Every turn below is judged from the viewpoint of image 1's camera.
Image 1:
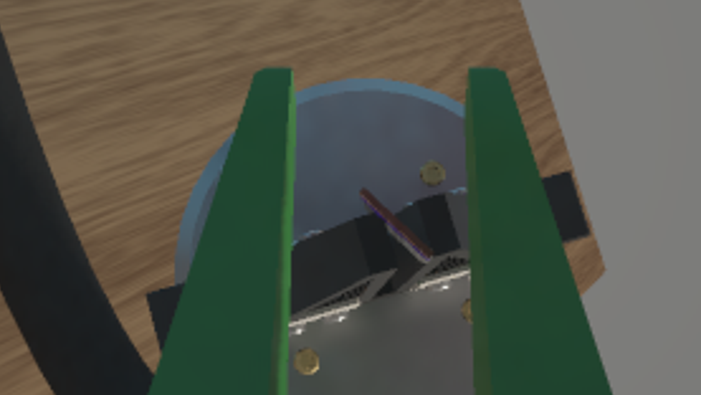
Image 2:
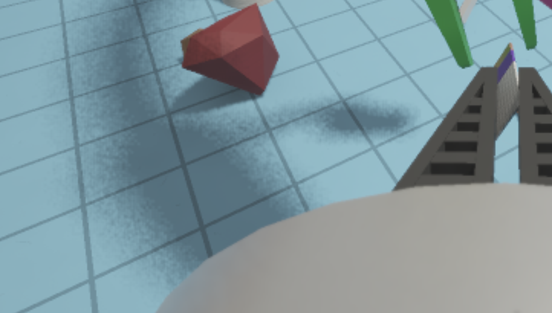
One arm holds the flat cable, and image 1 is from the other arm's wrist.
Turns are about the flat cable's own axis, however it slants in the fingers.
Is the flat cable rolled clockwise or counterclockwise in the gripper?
Counterclockwise
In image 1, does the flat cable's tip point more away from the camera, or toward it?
Toward
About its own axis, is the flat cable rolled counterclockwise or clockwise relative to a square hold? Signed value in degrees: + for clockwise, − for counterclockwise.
-30.3
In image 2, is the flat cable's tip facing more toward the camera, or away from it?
Away
